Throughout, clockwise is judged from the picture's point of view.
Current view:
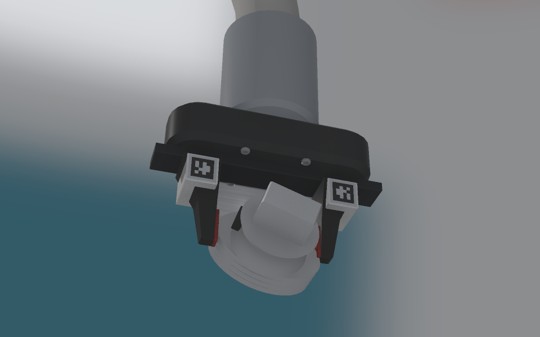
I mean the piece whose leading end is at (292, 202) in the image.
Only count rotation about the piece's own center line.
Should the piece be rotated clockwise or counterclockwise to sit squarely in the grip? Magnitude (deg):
counterclockwise, 18°
